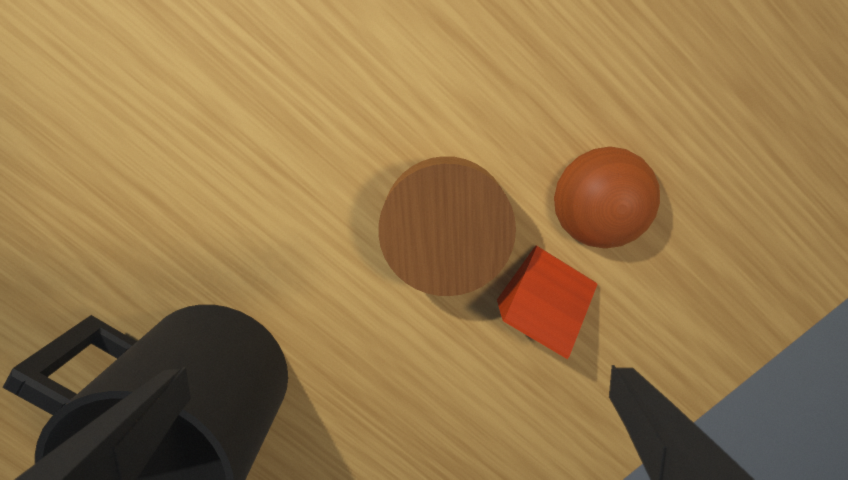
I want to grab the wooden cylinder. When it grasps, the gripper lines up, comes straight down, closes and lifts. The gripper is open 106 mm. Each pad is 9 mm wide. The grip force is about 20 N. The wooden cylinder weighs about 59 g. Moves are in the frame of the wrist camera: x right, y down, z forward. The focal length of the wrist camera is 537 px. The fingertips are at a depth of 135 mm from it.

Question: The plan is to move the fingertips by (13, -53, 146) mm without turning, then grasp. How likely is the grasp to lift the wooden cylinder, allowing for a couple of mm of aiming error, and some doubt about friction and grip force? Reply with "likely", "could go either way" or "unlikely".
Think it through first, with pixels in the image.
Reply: Open fingertips: (334, 207) and (536, 205)
Their height above the table: 10 mm
Way in: clear.
The fingers overlap it by 16 mm from their tips.
Width at the pads: 67 mm
Once gripped, the pads press on it about 10° from head-on.
Weight: about 59 g
Center of mass: (446, 225), 10 mm horizontally from the middle of where it's gripped
The pads can hold that.
Answer: likely

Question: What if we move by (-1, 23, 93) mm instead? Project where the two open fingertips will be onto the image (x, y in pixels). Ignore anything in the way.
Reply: (281, 379) and (531, 378)

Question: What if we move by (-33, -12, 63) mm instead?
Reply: (174, 305) and (460, 303)
